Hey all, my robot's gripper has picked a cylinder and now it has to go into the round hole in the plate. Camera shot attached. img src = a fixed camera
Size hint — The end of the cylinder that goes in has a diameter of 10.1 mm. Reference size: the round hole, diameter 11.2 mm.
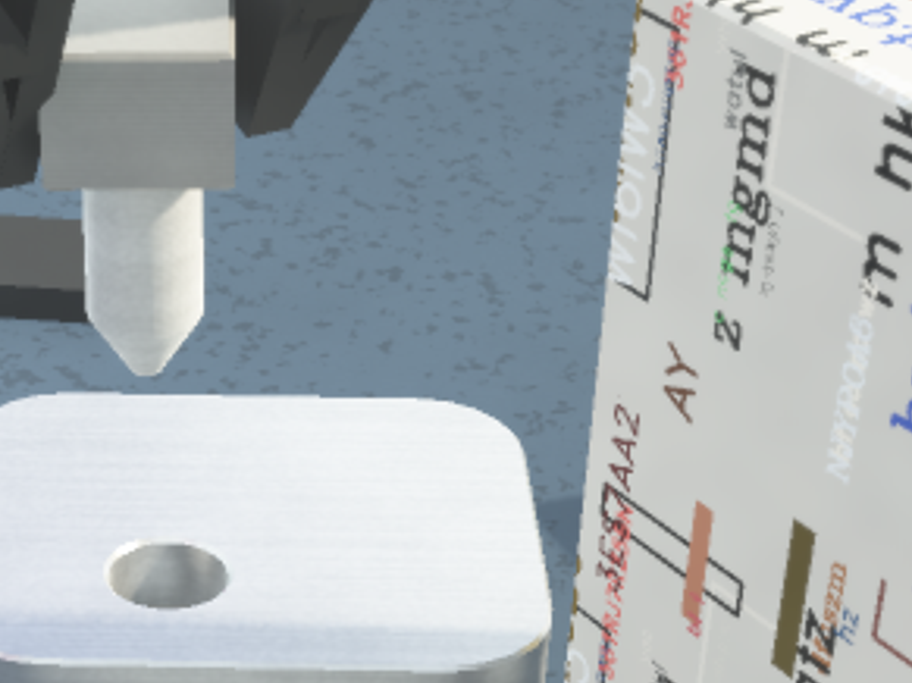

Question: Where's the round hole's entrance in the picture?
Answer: [168, 571]

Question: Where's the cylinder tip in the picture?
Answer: [146, 367]

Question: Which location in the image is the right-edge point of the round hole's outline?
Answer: [228, 572]

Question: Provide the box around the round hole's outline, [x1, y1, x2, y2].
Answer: [108, 539, 228, 606]

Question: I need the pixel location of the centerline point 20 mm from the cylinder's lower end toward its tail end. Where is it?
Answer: [141, 167]

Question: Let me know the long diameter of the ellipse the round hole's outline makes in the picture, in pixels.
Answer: 120

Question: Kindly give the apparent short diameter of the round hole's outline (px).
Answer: 67

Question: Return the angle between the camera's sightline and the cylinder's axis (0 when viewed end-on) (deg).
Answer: 57

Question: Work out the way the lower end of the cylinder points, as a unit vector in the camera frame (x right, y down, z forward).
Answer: [0.02, 0.81, 0.58]

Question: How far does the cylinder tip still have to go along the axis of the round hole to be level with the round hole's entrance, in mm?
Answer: 23.2 mm

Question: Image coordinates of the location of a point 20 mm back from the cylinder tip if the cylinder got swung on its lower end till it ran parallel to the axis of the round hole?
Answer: [147, 160]

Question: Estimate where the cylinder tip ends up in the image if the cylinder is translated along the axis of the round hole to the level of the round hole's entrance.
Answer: [145, 586]

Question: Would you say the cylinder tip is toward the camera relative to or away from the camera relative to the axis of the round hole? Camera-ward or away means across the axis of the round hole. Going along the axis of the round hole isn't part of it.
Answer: Toward

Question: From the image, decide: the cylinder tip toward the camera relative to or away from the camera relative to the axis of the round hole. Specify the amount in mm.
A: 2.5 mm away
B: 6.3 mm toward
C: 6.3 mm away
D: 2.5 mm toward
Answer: D

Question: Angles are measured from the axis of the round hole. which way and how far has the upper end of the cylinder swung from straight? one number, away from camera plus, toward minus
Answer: -4°

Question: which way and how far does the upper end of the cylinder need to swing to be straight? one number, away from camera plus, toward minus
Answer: +4°

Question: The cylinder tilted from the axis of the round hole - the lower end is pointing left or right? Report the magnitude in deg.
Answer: 1° right
